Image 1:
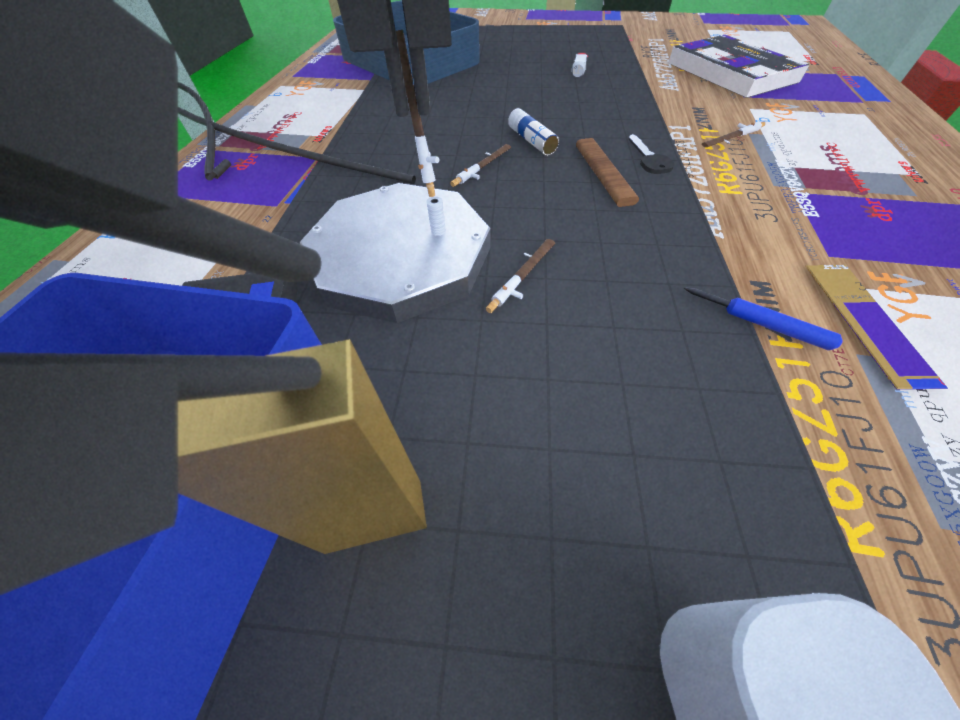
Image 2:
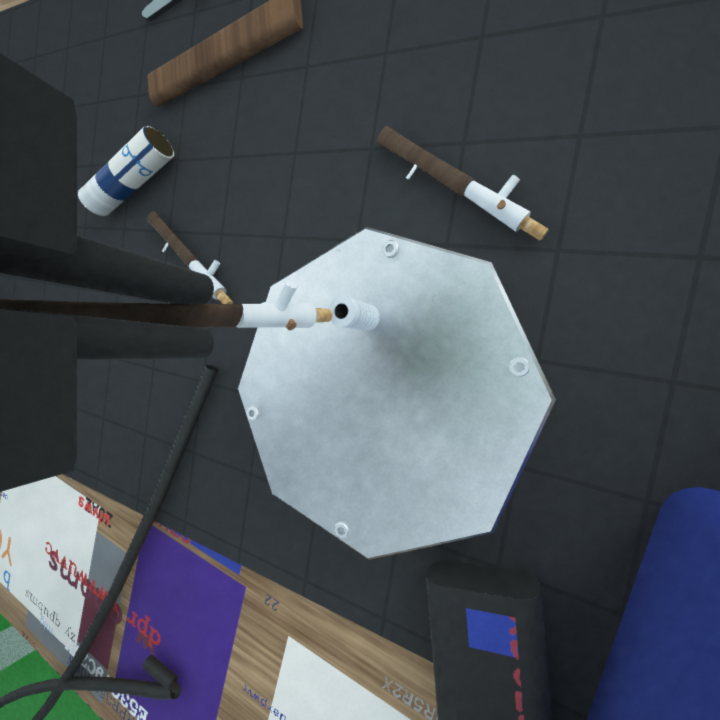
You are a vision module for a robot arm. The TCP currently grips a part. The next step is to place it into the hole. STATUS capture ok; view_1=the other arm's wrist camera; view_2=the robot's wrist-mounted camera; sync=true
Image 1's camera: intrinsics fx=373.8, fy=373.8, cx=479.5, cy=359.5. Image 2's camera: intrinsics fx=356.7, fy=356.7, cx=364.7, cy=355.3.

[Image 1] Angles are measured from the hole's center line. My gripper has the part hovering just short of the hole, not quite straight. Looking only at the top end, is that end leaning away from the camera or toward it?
Away from the camera.

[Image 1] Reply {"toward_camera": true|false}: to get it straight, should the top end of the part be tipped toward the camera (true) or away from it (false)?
{"toward_camera": true}

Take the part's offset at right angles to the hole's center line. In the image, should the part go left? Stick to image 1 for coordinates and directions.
No

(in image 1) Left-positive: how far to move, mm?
-0.8 mm

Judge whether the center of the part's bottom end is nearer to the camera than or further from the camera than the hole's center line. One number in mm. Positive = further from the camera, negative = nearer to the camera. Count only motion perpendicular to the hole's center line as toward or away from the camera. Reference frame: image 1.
+3.7

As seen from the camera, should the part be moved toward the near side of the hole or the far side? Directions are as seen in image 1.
near

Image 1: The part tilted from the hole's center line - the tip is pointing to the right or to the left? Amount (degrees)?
Right, 4 degrees

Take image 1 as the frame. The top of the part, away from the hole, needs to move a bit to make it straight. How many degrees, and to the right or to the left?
4° to the right
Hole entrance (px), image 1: (434, 201)
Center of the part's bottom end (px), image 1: (432, 195)
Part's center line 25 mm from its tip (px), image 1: (420, 140)
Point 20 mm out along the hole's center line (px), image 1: (429, 161)
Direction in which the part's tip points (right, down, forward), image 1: [0.14, 0.76, 0.64]
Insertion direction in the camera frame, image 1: [0.02, 0.57, 0.82]
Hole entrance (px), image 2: (341, 311)
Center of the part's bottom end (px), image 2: (327, 315)
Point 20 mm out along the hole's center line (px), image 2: (298, 300)
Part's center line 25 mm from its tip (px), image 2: (244, 315)
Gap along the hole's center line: 0.6 mm
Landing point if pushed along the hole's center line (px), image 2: (328, 315)
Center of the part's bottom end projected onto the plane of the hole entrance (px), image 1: (432, 197)

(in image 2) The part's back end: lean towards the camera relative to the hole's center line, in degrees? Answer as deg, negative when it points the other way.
-13

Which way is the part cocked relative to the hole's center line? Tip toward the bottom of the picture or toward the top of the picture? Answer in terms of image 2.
Up

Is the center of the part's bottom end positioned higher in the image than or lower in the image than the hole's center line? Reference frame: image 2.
Lower

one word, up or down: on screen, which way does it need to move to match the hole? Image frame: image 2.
up
